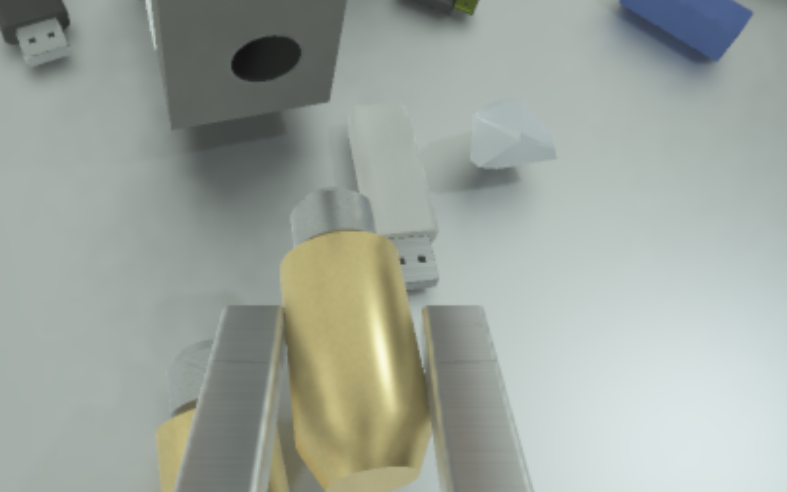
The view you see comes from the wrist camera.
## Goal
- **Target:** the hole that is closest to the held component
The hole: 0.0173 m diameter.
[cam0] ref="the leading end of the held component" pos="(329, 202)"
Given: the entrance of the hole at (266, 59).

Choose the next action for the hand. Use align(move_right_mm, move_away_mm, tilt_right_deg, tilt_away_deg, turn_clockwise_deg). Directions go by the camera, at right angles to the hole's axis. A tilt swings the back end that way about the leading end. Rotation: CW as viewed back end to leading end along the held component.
align(-4.1, -0.9, 8, 7, 0)
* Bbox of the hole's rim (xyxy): [231, 35, 301, 81]
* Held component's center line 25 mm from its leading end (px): (347, 316)
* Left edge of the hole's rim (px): (231, 70)
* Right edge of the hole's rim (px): (300, 48)
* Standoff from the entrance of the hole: 40.6 mm
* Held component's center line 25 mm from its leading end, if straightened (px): (366, 317)
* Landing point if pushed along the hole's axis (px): (283, 56)
